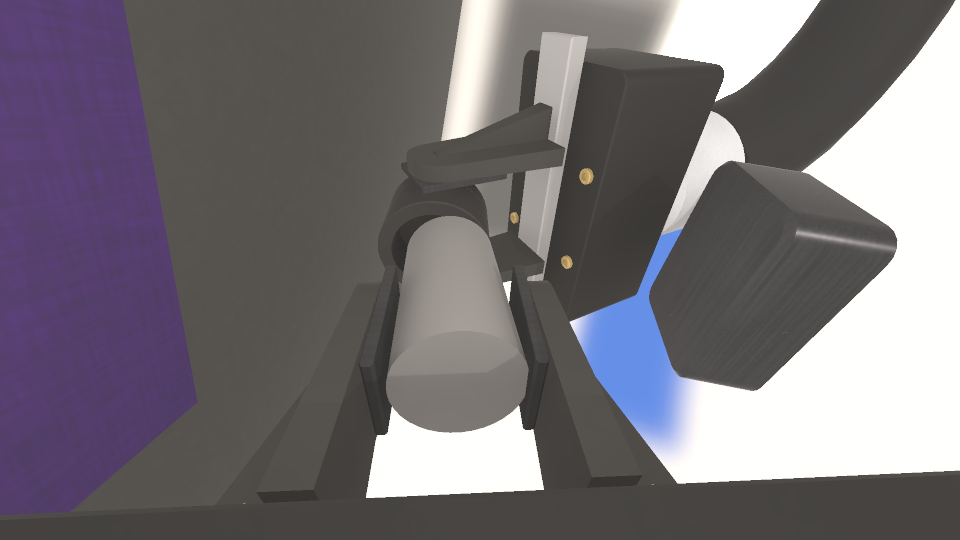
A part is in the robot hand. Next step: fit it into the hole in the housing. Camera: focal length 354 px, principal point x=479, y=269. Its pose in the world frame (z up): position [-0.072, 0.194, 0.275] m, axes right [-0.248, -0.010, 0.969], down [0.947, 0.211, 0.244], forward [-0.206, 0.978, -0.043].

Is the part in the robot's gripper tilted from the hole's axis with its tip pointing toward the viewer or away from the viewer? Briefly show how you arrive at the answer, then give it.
If it were straight, the part would be seen about 35° from end-on
It's seen about 28° from end-on
Its back end leans 35 - 28 = 7° toward the viewer, so its tip points away from the viewer
=> away
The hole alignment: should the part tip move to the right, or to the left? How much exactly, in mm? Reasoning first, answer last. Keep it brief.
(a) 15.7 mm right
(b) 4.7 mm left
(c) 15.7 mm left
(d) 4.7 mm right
Tip at x=450, y=256, hole at x=434, y=252
Gap along the axis ≈ 2.0 mm
Pushed straight in, it lands at x=450, y=252
Its miss has a component of 15.6 px to the right
Scale that way ≈ 3.35 px/mm
Offset = 15.6 / 3.35 = 4.7 mm
=> b
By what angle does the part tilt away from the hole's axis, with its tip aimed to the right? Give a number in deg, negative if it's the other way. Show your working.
Tip at x=450, y=256
30 mm back along its center line: x=454, y=318
If it were straight, that would be at x=445, y=331
The difference has a component of 7.4 px to the right
At about 4.43 px/mm, that's 7.4 / 4.43 = 1.7 mm
Its back end leans asin(1.7 / 30) = 3° that way, so its tip points to the left
=> -3
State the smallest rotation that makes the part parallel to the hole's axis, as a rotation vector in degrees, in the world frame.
[1, 3, 8]
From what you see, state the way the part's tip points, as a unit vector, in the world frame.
[-0.62, 0.74, -0.26]
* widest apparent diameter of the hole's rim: 86 px
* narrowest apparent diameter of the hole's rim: 70 px
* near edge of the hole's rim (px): x=437, y=215
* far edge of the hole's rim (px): x=432, y=284
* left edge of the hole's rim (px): x=391, y=248
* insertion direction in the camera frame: [-0.03, -0.61, 0.79]
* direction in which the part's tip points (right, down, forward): [-0.10, -0.50, 0.86]
